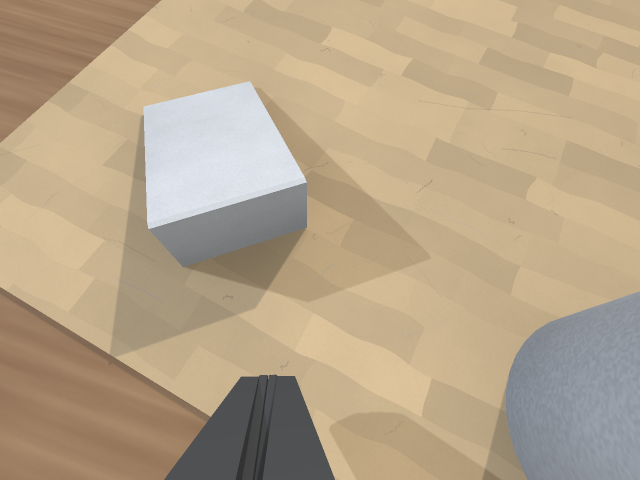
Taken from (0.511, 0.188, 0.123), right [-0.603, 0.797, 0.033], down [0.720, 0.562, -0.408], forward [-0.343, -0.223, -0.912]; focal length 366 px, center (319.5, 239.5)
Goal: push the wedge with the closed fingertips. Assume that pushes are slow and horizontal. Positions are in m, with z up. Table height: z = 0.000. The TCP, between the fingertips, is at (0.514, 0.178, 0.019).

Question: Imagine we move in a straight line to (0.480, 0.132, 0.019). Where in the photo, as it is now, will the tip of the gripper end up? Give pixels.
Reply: (228, 203)

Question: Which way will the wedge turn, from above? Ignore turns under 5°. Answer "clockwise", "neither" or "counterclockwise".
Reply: neither

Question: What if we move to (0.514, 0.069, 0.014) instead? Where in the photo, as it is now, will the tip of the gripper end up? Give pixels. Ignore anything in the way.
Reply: (27, 181)

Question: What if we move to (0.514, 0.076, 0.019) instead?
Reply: (29, 183)

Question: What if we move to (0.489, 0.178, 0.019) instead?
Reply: (324, 313)
